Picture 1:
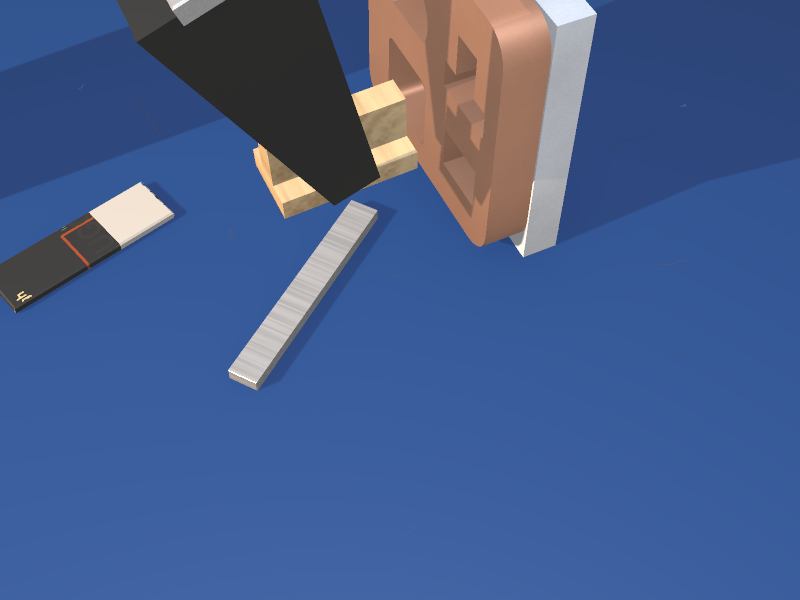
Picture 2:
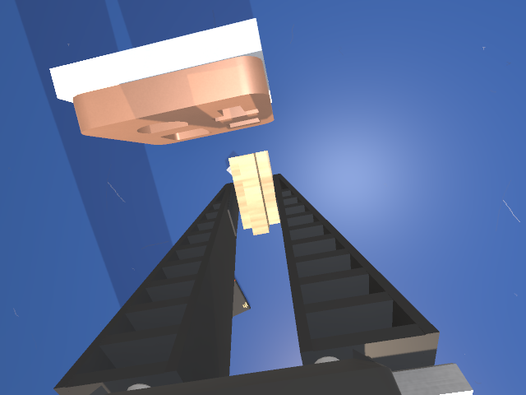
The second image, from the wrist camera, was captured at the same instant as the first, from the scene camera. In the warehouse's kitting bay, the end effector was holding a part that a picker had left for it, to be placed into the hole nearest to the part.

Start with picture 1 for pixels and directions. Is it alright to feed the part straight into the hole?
No. Tilt the part's rear end 2 degrees up in the image and 2 degrees towards the camera, pivoting on its leading end. Shift the part 4.2 mm up in the image. Then guide it straight in.
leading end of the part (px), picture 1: x=400, y=116
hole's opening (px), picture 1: x=465, y=80
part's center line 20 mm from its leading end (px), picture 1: x=339, y=138
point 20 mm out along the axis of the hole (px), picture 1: x=406, y=99
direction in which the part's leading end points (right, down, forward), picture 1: [0.90, -0.37, 0.22]
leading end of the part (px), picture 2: x=247, y=154
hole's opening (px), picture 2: x=233, y=112
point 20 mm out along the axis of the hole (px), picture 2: x=240, y=149
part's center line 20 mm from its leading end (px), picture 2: x=254, y=188
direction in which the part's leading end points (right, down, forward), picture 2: [-0.19, -0.97, -0.16]
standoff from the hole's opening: 23.3 mm
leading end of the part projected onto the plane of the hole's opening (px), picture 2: x=239, y=112
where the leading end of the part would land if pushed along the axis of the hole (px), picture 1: x=468, y=93

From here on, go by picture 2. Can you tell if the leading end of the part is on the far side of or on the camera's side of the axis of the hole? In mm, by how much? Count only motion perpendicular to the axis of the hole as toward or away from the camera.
2.7 mm to the far side
